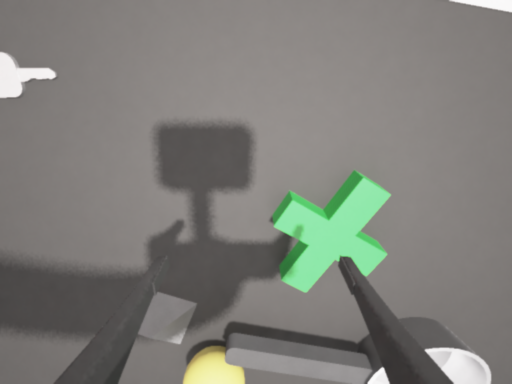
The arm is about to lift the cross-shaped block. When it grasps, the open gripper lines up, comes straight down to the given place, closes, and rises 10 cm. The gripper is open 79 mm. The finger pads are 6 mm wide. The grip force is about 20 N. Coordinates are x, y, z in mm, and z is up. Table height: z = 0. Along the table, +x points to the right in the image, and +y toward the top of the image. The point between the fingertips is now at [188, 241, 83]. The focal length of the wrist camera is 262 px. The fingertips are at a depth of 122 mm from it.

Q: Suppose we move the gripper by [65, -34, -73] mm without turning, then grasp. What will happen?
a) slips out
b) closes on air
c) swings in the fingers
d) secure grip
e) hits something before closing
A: d

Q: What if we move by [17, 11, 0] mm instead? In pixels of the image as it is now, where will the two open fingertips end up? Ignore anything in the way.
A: [204, 241] and [380, 240]

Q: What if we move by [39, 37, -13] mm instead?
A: [251, 175] and [423, 175]

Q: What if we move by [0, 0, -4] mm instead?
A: [171, 255] and [336, 254]

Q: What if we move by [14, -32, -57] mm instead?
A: [218, 248] and [329, 248]
